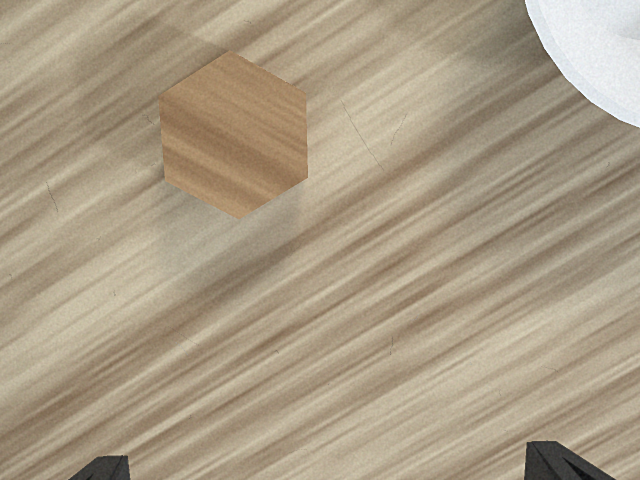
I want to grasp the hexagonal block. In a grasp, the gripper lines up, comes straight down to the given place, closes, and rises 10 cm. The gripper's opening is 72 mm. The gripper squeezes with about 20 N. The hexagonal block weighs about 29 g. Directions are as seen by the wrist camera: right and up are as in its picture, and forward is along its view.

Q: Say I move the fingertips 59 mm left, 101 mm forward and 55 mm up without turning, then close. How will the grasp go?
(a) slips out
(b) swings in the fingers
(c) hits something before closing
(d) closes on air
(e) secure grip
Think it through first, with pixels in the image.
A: Open fingertips: (53, 209) and (260, 204)
Their height above the table: 11 mm
Way in: a finger hits the hexagonal block at (257, 208).
Answer: c
